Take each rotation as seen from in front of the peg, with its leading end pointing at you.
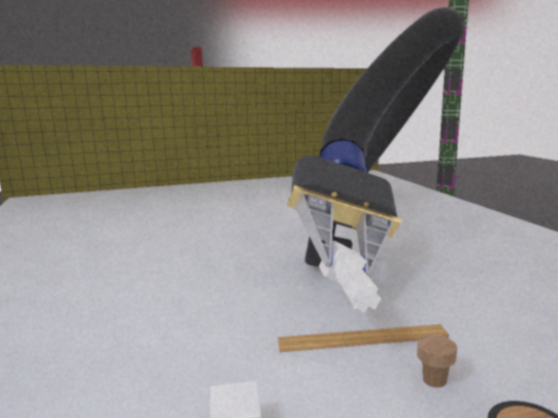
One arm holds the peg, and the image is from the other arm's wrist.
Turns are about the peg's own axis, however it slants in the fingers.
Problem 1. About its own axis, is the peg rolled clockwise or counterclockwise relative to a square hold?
Clockwise

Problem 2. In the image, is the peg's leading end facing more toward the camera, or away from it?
Toward
